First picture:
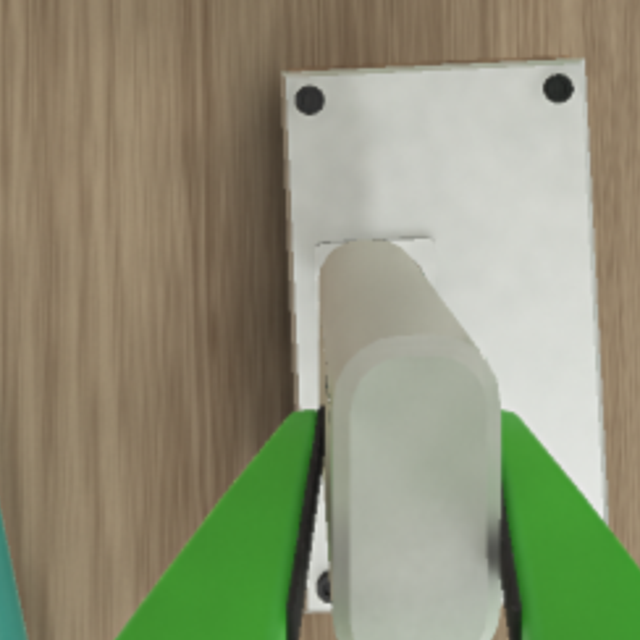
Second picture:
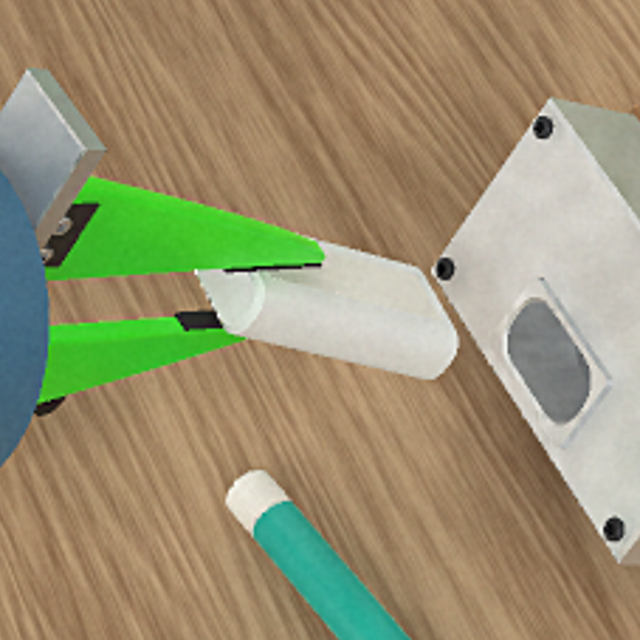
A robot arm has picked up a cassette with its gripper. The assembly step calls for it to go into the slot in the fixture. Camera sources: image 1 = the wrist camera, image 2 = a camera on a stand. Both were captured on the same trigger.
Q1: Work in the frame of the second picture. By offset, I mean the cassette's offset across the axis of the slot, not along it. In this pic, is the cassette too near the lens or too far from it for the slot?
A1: Too far
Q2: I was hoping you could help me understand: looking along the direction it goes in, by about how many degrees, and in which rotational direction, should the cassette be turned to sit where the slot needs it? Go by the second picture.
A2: 3° counterclockwise
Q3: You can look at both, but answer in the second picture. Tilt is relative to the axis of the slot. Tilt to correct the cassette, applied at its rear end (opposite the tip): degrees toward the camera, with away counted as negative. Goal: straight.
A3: -4°
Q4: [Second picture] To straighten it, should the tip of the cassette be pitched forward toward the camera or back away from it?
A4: The tip should be pitched forward toward the camera.
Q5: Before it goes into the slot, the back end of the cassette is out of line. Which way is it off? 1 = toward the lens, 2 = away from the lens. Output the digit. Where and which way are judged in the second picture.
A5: 1
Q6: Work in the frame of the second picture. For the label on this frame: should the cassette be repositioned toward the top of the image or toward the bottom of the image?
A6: Bottom
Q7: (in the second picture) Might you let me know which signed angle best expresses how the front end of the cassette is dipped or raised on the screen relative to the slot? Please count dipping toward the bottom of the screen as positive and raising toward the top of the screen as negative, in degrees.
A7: +5°
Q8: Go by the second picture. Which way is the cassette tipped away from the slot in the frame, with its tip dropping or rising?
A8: dropping
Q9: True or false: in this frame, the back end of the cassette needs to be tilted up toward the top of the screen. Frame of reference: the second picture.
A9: False
